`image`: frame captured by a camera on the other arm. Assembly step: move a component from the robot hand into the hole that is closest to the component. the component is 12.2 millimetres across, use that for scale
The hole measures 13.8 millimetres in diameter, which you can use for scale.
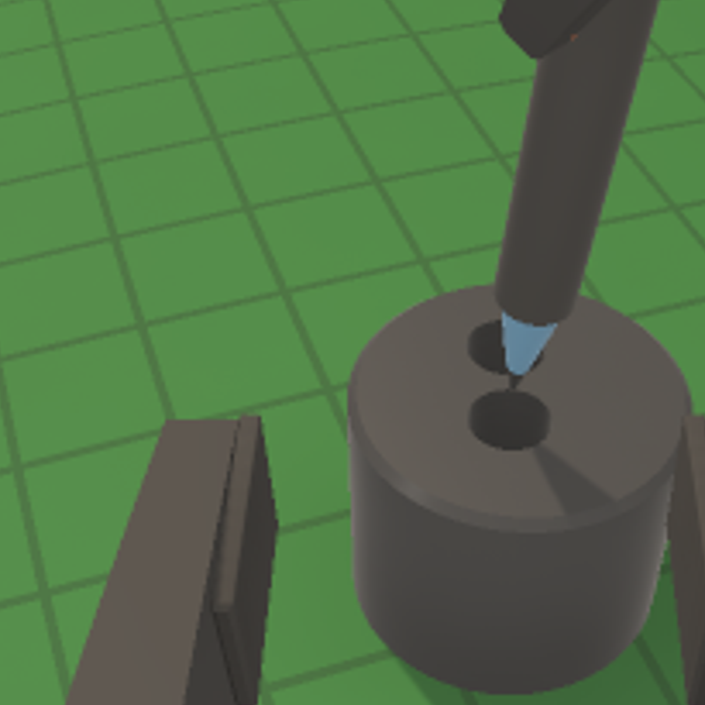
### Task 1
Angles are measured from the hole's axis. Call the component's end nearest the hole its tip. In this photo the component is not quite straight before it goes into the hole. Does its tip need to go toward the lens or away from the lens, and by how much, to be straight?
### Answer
Toward the lens, 11.3°
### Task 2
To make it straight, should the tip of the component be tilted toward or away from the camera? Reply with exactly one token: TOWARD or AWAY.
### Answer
TOWARD
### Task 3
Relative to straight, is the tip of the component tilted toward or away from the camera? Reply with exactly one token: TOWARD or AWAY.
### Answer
AWAY
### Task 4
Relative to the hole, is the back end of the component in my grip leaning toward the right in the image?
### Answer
Yes
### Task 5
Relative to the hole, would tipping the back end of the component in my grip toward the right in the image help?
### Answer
No
